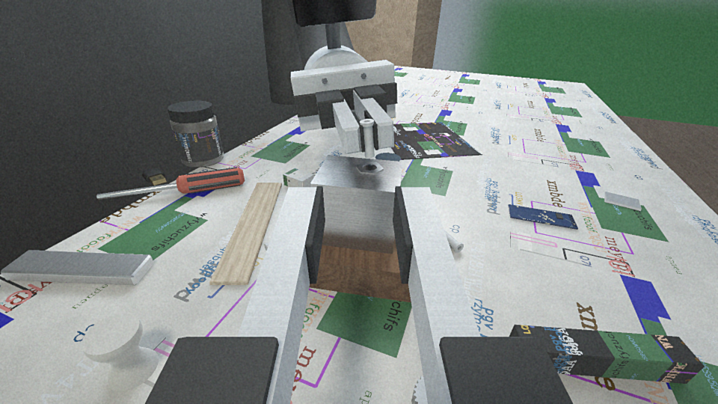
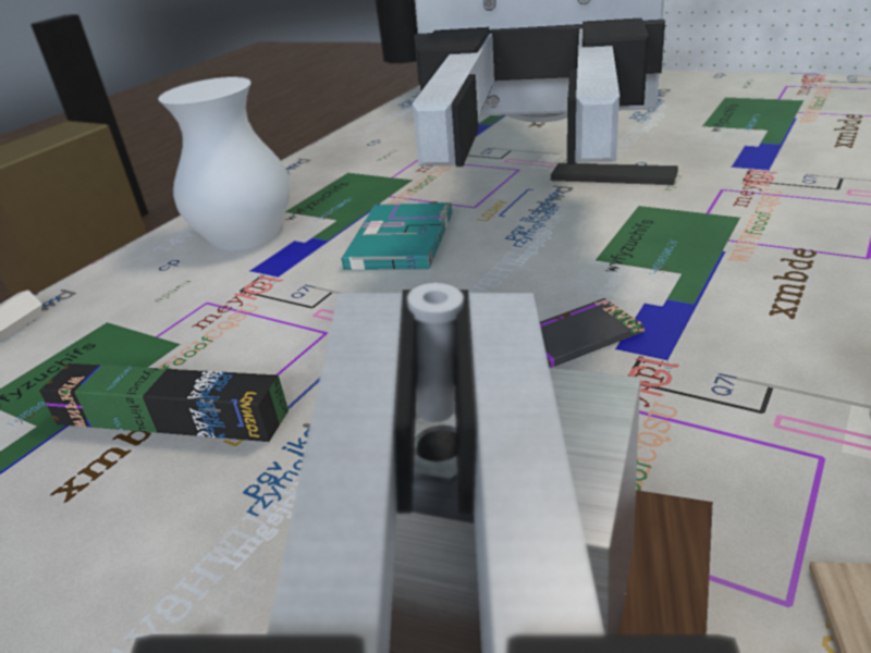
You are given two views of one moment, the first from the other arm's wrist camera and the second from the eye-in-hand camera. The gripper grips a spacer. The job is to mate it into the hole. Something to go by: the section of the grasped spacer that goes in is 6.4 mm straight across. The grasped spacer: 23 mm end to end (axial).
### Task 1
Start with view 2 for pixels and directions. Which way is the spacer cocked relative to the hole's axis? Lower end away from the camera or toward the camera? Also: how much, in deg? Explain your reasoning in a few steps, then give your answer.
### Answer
If it were straight, the spacer would be seen about 51° from end-on
It's seen about 49° from end-on
Its tail end leans 51 - 49 = 2° toward the camera, so its lower end points away from the camera
=> 2 degrees away
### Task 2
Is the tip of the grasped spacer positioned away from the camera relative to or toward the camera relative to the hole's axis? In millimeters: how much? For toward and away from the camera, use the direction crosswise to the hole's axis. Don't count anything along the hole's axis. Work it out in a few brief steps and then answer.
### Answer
View 2: lower end at (435, 410), hole at (439, 442)
View 1: lower end at (369, 156), hole at (369, 167)
Let g be the gap along the axis, d the offset away from view 2's camera, and s the offset to the right in view 2
s ≈ 0.2 mm
In view 2 it looks 5.7 mm out along the axis: 0.75 g + 0.66 d = 5.7
In view 1 it looks 7.0 mm out along the axis: 0.9 g - 0.42 d - 0.14 s = 7.0
Solving: g = 7.7 mm, d = -0.2 mm
=> 0.2 mm toward
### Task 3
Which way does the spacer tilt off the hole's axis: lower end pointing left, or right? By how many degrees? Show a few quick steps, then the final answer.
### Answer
Lower end at (435, 410)
20 mm back along its center line: (435, 314)
If it were straight, that would be at (420, 312)
The difference has a component of 14.1 px right
At about 6.28 px/mm, that's 14.1 / 6.28 = 2.2 mm
Its tail end leans asin(2.2 / 20) = 6° that way, so its lower end points left
=> 6 degrees left
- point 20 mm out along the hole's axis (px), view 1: (370, 138)
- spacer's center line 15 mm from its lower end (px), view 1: (367, 134)
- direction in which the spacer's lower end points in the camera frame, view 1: [0.09, 0.85, 0.52]
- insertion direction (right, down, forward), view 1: [-0.03, 0.85, 0.53]
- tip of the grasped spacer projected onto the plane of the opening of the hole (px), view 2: (440, 443)
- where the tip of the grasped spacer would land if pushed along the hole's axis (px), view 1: (369, 167)
